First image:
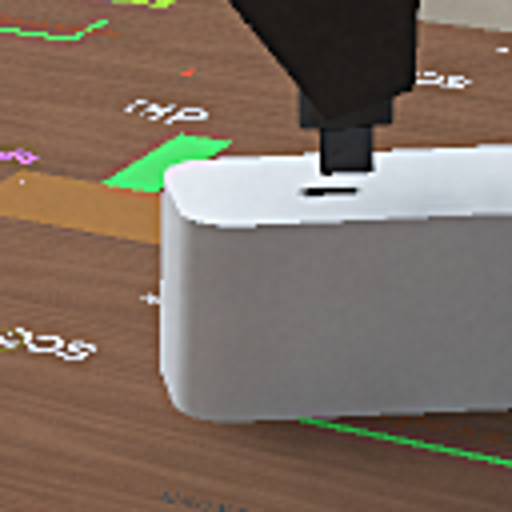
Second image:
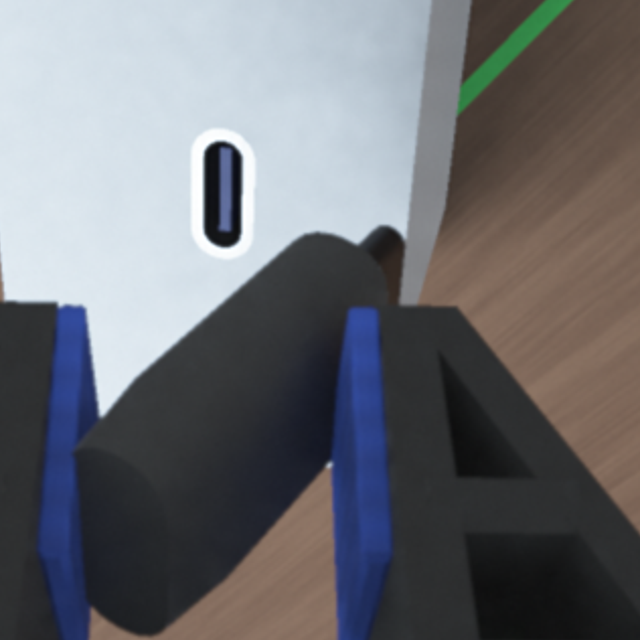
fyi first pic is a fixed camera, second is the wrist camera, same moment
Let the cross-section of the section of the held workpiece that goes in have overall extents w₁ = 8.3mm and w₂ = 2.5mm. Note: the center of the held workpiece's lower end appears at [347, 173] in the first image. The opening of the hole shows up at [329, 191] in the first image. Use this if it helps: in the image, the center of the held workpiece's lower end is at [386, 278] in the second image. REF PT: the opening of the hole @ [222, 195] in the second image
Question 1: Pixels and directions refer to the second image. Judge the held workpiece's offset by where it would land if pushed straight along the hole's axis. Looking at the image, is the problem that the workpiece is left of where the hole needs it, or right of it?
It's right of it.
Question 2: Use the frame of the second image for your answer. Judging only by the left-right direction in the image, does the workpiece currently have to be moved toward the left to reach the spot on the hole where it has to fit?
Yes
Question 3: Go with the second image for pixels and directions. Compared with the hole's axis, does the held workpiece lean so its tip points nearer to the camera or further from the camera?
Nearer
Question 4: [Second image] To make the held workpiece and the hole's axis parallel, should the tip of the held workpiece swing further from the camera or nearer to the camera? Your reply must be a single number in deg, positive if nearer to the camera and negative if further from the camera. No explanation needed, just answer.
-6
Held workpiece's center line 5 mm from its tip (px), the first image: [346, 140]
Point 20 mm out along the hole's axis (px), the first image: [335, 67]
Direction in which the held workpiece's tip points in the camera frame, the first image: [0.05, 0.99, 0.15]
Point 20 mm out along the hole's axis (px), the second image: [136, 349]
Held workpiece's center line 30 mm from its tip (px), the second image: [117, 545]
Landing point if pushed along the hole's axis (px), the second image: [404, 224]
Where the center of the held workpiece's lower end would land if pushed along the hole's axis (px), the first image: [345, 220]
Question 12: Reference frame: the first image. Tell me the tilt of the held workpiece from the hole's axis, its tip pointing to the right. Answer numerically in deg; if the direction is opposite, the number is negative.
4
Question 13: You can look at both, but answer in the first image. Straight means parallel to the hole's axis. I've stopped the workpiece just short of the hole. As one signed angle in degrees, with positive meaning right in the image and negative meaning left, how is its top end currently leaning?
-4°
